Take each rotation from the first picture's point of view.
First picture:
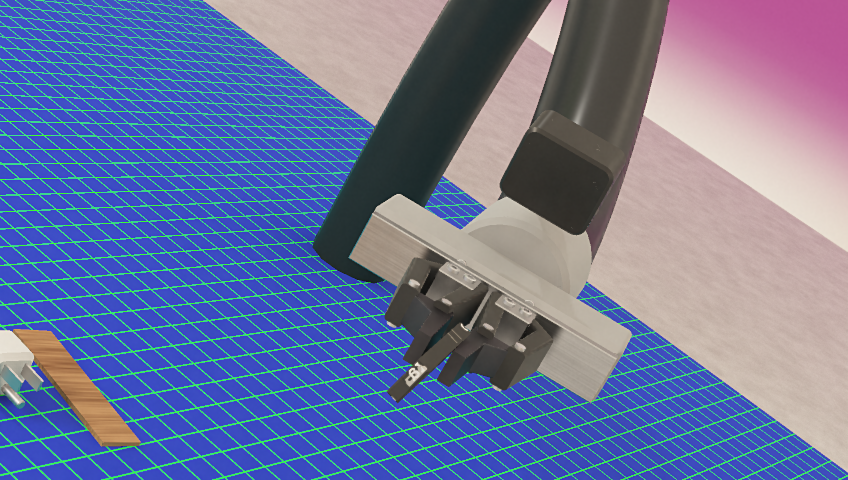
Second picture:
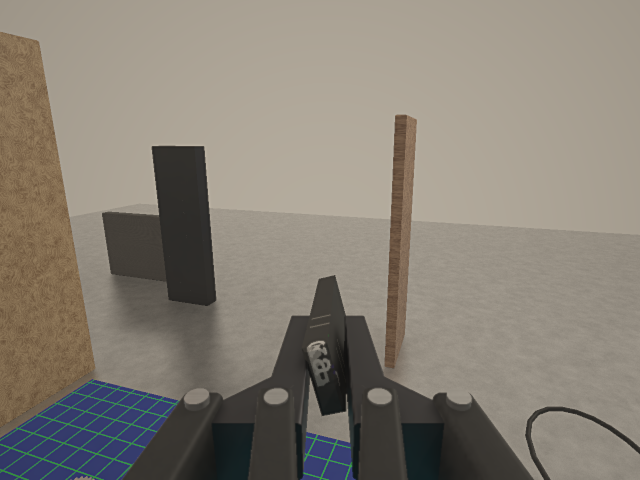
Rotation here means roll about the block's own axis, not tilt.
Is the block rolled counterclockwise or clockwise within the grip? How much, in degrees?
clockwise, 15°

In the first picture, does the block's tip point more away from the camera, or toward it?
toward

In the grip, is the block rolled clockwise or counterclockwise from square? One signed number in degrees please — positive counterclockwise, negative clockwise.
-15
